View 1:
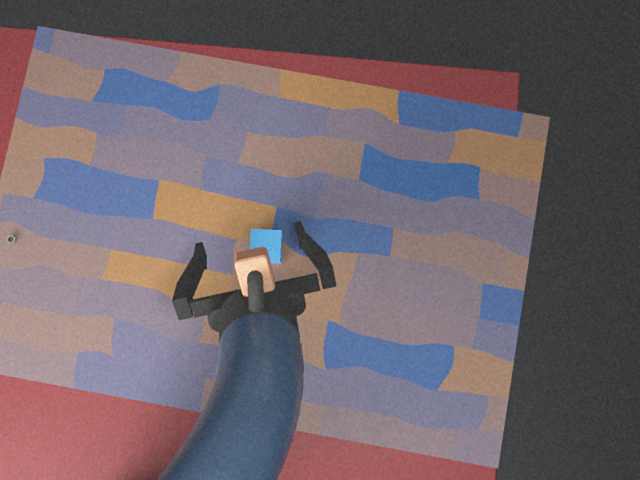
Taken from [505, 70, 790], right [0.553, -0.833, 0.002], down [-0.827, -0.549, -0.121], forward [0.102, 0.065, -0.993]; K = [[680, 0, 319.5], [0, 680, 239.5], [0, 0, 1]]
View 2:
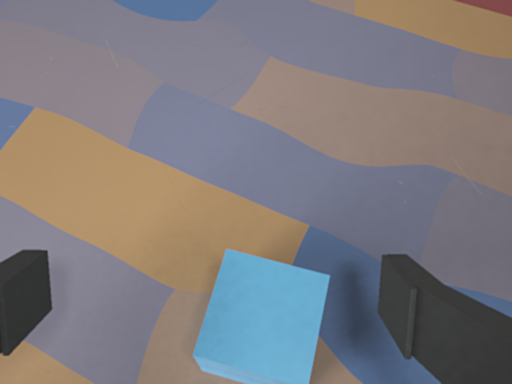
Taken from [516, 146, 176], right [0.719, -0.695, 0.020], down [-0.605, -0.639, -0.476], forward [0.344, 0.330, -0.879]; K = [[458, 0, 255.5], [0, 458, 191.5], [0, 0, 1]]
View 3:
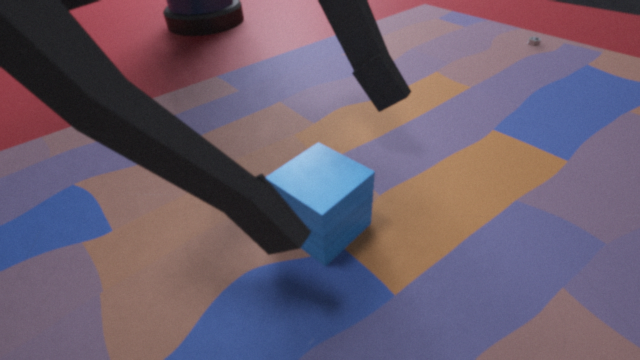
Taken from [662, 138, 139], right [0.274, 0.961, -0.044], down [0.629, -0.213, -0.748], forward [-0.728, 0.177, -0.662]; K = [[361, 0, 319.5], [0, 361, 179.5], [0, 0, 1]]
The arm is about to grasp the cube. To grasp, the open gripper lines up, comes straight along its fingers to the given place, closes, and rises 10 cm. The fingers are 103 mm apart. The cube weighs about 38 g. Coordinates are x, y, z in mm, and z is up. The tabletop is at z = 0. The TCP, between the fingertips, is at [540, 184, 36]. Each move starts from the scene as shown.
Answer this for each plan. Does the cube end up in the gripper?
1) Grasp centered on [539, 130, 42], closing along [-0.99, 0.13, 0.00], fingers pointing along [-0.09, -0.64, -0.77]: No
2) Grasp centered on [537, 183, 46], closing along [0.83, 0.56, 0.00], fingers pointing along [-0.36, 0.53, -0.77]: No
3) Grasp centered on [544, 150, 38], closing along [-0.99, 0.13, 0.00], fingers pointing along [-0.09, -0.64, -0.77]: No
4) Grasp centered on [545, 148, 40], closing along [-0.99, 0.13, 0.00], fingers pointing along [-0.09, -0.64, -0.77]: No
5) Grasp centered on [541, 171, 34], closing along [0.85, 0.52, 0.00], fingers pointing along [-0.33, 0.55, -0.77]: Yes
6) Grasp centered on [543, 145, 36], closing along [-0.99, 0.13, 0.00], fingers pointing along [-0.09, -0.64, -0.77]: No
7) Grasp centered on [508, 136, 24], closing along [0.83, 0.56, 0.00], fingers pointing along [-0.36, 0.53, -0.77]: No
